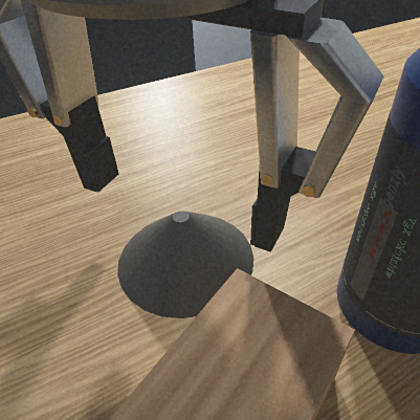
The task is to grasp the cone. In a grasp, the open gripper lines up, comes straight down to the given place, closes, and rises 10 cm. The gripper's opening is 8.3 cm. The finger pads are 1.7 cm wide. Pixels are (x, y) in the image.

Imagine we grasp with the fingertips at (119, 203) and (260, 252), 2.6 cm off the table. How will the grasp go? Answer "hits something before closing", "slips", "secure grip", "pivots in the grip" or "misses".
slips
